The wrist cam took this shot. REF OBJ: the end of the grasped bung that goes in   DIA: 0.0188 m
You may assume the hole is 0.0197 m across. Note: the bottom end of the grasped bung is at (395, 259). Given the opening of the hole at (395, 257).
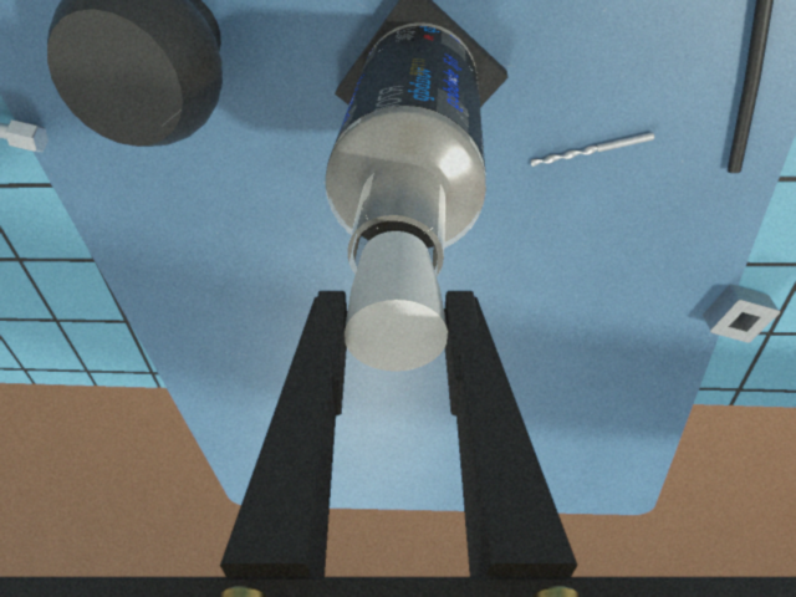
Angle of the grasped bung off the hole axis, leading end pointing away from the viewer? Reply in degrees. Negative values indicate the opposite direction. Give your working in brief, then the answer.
Leading end at (395, 259)
20 mm back along its center line: (395, 322)
If it were straight, that would be at (386, 318)
The difference has a component of 2.9 px away from the viewer
At about 3.74 px/mm, that's 2.9 / 3.74 = 0.8 mm
Its rear end leans asin(0.8 / 20) = 2° that way, so its leading end points toward the viewer
Final answer: -2

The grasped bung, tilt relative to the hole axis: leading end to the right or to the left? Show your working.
Leading end at (395, 259)
20 mm back along its center line: (395, 322)
If it were straight, that would be at (386, 318)
The difference has a component of 9.4 px to the right
At about 5.07 px/mm, that's 9.4 / 5.07 = 1.9 mm
Its rear end leans asin(1.9 / 20) = 5° that way, so its leading end points to the left
Final answer: left

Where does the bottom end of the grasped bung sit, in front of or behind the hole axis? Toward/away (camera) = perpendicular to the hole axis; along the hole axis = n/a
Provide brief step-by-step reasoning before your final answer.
Leading end at (395, 259), hole at (395, 257)
Gap along the axis ≈ 4.0 mm
Pushed straight in, it lands at (396, 248)
Its miss has a component of 8.4 px toward the viewer
Scale that way ≈ 3.56 px/mm
Offset = 8.4 / 3.56 = 2.4 mm
Final answer: in front
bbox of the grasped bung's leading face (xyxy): [361, 231, 429, 284]
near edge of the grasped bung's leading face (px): (399, 231)
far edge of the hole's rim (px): (390, 289)
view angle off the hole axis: 36 degrees
